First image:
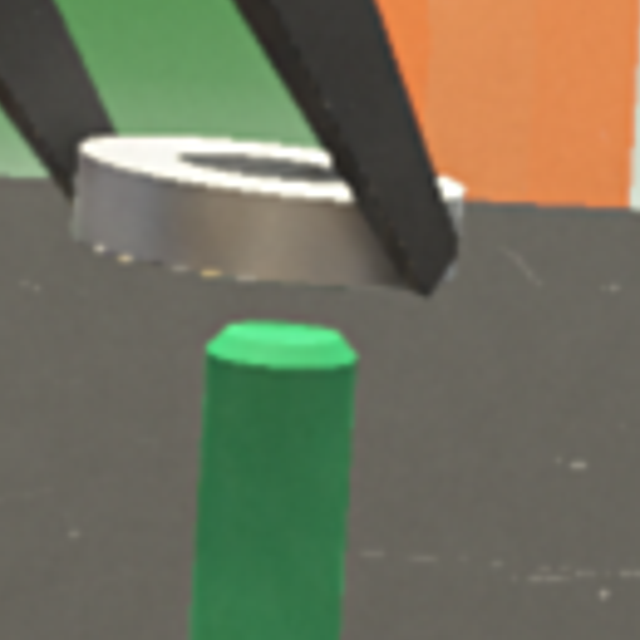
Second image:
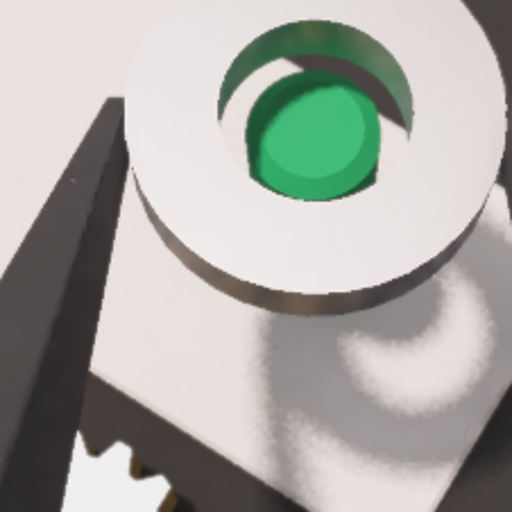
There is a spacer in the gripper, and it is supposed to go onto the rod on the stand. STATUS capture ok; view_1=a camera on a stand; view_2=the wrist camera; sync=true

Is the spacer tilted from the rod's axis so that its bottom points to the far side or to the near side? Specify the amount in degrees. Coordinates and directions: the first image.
near side, 1 degree
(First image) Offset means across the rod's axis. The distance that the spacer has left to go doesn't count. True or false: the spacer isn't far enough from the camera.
True
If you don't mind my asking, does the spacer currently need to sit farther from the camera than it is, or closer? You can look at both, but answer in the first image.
farther
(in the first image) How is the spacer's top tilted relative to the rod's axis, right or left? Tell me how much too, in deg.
right, 3 degrees
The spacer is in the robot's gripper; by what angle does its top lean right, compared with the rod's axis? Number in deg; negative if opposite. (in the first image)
3
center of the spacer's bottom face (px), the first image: (262, 254)
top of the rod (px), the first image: (282, 333)
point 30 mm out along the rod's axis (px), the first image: (300, 42)
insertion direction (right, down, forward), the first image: [-0.06, 1.00, 0.02]
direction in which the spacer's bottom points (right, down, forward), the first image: [-0.11, 0.99, 0.00]
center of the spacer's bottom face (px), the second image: (313, 140)
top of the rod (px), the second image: (313, 128)
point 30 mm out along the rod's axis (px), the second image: (312, 29)
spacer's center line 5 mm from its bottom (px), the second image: (314, 122)
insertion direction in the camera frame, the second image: [0.00, 0.31, 0.95]
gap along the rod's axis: 8.5 mm
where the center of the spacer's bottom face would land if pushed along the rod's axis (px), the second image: (313, 163)
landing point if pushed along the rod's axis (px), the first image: (257, 337)
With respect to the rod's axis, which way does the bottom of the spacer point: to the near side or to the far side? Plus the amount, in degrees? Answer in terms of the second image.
near side, 3 degrees
